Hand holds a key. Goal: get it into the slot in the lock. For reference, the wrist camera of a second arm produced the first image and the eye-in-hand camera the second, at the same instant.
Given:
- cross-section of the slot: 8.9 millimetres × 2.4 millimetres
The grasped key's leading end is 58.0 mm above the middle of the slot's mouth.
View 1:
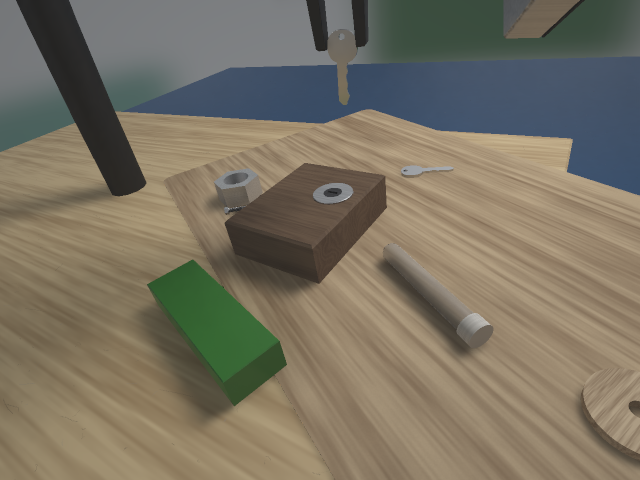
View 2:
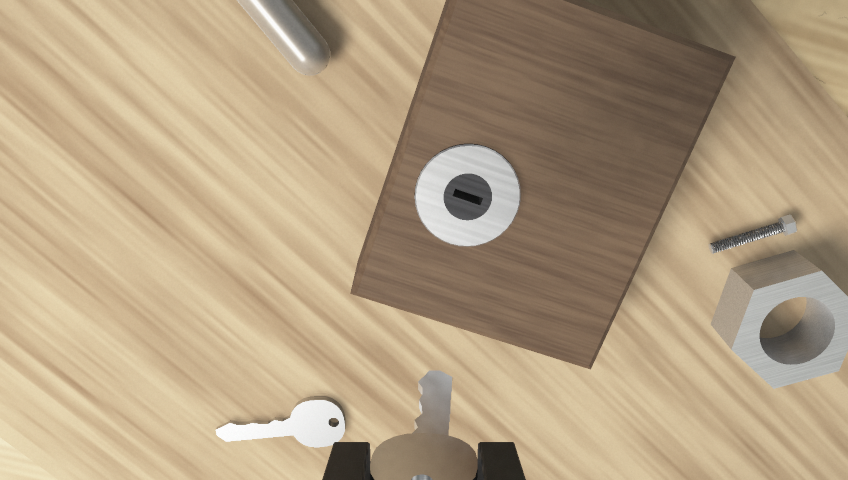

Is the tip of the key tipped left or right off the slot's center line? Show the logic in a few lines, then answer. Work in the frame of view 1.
Tip at (345, 104)
30 mm back along its center line: (343, 60)
If it were straight, that would be at (340, 60)
The difference has a component of 2.6 px right
At about 1.47 px/mm, that's 2.6 / 1.47 = 1.8 mm
Its rear end leans asin(1.8 / 30) = 3° that way, so its tip points left
Answer: Left

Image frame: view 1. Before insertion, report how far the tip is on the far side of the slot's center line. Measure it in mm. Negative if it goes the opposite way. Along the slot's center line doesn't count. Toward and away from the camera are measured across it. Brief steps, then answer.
View 1: tip at (345, 104), slot at (332, 192)
View 2: tip at (434, 374), slot at (467, 197)
Let g be the gap along the axis, d the offset away from view 1's camera, and s the offset to the right in view 1
s ≈ 17.3 mm
In view 1 it looks 61.9 mm out along the axis: 0.88 g + 0.48 d - 0.02 s = 61.9
In view 2 it looks 39.7 mm out along the axis: 0.28 g + 0.96 d + 0.06 s = 39.7
Solving: g = 58.0 mm, d = 23.4 mm
Answer: 23.4

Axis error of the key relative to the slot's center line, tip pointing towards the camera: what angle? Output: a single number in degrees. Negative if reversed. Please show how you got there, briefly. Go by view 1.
If it were straight, the key would be seen about 73° from end-on
It's seen about 71° from end-on
Its rear end leans 73 - 71 = 2° towards the camera, so its tip points away from the camera
Answer: -2

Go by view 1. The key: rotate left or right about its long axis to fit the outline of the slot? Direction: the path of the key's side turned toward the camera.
Left
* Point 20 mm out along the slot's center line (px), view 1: (329, 168)
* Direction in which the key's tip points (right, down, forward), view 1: [0.09, 0.78, 0.61]
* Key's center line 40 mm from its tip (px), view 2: (423, 473)
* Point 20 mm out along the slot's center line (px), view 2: (471, 216)
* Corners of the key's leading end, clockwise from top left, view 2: (429, 370), (440, 370), (440, 378), (429, 377)
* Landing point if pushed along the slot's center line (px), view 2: (432, 282)
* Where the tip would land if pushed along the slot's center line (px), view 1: (352, 175)

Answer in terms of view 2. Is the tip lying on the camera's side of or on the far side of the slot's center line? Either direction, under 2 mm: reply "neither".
Far side

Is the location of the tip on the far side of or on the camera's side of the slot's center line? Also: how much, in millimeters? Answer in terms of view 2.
Far side, 26.1 mm

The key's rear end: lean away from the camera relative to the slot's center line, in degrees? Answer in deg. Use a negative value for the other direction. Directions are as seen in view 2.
-2
